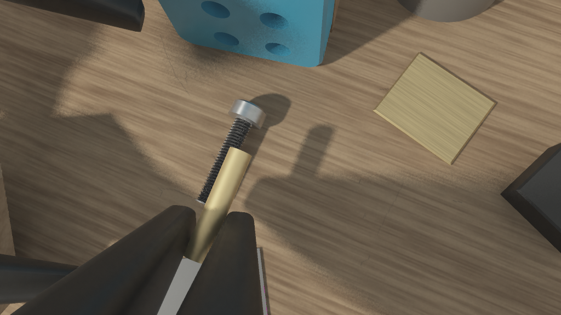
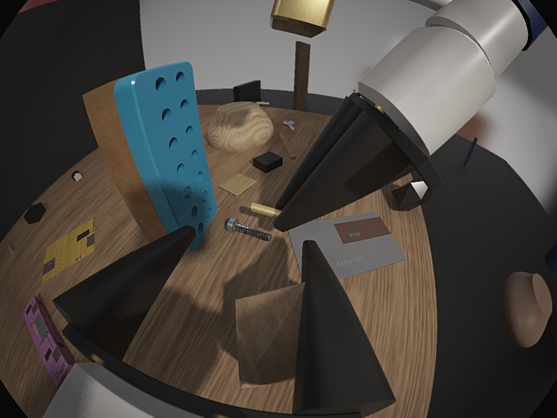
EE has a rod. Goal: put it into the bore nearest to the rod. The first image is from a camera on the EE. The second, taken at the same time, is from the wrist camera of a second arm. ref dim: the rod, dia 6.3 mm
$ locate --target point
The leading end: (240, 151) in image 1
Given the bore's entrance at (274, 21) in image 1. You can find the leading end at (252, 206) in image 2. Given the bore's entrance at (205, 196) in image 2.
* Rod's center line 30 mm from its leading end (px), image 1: (195, 258)
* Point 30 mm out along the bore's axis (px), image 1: (246, 123)
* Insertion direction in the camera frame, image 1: [0.24, -0.95, 0.19]
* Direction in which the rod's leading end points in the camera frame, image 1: [0.38, -0.91, 0.15]
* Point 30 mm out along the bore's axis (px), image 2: (242, 201)
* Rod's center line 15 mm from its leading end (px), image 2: (272, 212)
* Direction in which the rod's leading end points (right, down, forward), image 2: [-0.94, -0.26, 0.21]
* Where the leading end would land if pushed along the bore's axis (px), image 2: (205, 200)
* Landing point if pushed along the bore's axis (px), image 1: (274, 27)
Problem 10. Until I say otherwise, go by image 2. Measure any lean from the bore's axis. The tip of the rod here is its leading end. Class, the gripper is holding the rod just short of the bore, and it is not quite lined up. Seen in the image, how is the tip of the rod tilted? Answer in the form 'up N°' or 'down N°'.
up 7°
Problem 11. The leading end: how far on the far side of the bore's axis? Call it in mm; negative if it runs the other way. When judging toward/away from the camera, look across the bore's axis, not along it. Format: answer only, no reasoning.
2.3
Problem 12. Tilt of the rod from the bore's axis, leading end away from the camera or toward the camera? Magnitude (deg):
Away, 5 degrees
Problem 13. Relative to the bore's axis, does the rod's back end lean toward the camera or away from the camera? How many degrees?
Toward, 5 degrees
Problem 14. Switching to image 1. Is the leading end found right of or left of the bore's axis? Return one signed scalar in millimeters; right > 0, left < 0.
0.5
